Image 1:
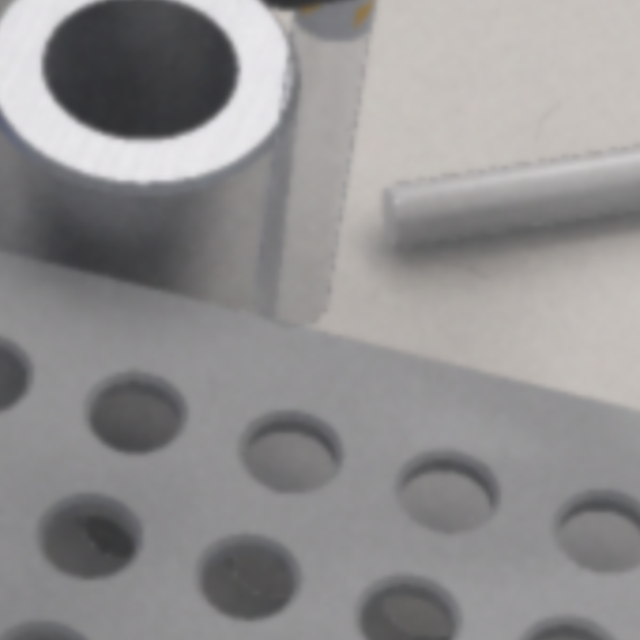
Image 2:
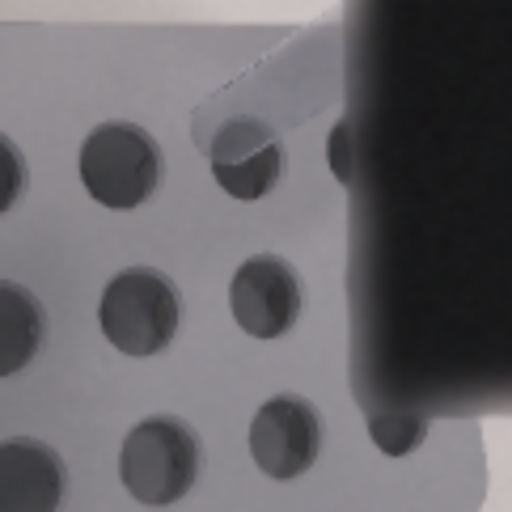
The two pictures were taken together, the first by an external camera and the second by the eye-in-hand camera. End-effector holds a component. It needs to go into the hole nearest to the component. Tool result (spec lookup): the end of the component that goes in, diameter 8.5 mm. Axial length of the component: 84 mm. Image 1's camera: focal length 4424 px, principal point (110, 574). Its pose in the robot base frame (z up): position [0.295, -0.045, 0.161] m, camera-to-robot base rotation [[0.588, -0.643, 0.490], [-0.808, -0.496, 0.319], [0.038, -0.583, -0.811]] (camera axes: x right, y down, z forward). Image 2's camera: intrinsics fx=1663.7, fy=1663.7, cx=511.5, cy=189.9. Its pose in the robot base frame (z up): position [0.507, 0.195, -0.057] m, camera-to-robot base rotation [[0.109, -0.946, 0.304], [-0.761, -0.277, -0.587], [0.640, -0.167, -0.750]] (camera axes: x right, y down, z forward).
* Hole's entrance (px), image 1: (290, 452)
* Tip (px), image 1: (290, 304)
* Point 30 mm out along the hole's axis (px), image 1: (309, 288)
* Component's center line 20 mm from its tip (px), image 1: (310, 169)
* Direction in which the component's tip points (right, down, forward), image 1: [-0.08, 0.68, 0.72]
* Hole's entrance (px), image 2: (122, 167)
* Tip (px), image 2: (219, 132)
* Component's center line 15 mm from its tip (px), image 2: (287, 86)
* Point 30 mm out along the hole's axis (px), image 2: (244, 120)
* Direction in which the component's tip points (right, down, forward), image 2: [-0.61, 0.30, 0.73]
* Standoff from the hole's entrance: 27.4 mm
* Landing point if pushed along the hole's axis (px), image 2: (110, 174)
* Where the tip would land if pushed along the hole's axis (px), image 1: (273, 453)
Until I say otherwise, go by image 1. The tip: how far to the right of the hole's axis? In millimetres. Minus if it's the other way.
-1.9
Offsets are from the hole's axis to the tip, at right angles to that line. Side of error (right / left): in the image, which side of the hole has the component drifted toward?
Left
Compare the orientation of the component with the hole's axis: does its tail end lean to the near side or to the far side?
Far side
